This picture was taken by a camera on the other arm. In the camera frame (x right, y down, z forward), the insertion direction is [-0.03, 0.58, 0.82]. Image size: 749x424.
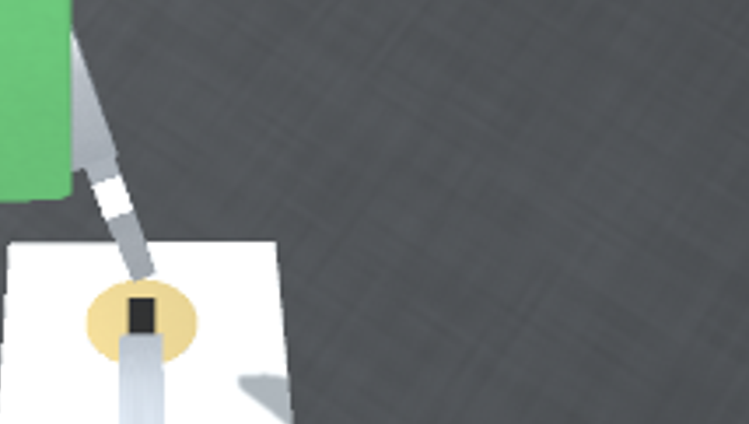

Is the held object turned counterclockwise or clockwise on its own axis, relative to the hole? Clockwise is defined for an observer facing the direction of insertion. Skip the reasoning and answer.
counterclockwise
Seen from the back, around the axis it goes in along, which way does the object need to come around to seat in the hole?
Clockwise
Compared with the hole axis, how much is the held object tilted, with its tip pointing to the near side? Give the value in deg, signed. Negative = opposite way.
-14
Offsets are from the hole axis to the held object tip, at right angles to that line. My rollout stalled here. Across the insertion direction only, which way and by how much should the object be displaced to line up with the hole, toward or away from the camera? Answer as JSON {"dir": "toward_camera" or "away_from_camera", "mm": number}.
{"dir": "away_from_camera", "mm": 2}
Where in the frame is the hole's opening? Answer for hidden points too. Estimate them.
(141, 322)
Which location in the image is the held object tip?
(142, 270)
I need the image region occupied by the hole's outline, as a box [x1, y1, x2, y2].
[127, 298, 156, 346]
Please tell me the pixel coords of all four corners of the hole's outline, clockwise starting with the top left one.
(127, 298), (155, 298), (156, 346), (127, 346)
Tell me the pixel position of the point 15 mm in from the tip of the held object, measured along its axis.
(111, 192)
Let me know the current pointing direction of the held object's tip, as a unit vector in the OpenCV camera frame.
[0.14, 0.36, 0.92]
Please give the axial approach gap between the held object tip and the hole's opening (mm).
11
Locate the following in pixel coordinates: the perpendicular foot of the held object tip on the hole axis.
(140, 255)
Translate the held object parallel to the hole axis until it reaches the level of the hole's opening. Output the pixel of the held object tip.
(143, 336)
